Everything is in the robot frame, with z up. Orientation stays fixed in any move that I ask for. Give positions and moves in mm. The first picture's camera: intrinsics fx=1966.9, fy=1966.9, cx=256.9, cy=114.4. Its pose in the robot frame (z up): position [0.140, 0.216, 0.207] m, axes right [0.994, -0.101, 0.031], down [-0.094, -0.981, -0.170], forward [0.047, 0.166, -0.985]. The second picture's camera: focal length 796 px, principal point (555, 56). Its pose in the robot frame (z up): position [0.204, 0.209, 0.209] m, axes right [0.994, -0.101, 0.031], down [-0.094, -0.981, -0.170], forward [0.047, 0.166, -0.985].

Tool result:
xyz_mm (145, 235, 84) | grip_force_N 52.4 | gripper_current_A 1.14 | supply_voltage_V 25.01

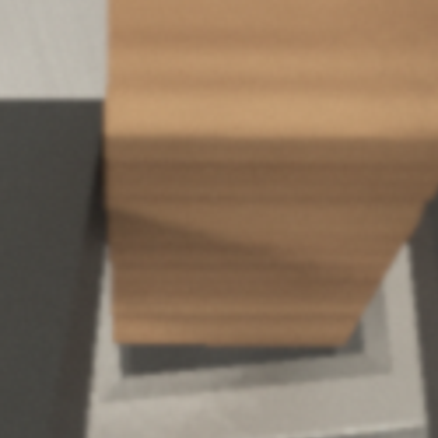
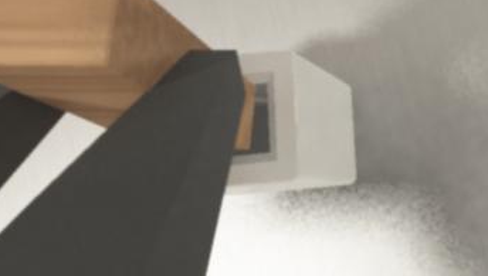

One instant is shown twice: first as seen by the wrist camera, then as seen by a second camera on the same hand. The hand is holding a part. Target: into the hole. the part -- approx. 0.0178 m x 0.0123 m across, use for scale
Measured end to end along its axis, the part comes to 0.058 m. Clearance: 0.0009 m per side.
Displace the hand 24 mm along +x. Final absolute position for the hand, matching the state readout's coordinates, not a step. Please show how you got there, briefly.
Now at (145, 235, 84)
Move by (24, 0, 0)
x: 145 + 24 = 169
y: 235 + 0 = 235
z: 84 + 0 = 84
So: (169, 235, 84)
